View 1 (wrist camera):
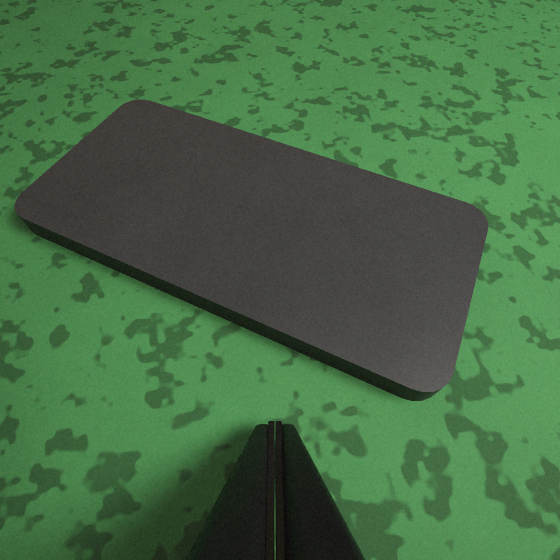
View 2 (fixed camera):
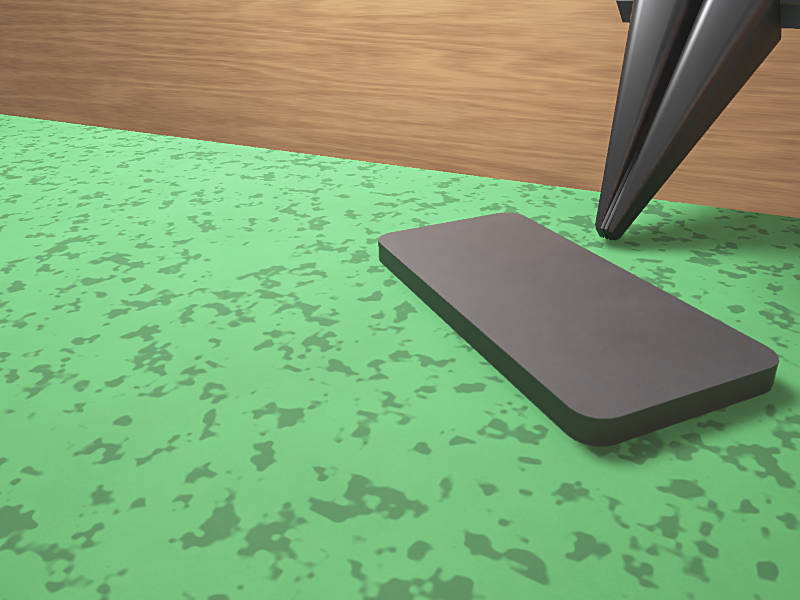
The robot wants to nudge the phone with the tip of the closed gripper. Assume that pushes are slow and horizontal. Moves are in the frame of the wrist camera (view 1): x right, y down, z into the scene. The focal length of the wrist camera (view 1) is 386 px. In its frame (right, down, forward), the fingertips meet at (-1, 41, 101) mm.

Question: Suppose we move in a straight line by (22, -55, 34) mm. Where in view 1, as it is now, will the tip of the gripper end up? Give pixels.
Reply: (340, 240)

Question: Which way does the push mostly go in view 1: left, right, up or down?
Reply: up

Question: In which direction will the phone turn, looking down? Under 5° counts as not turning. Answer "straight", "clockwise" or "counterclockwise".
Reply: counterclockwise
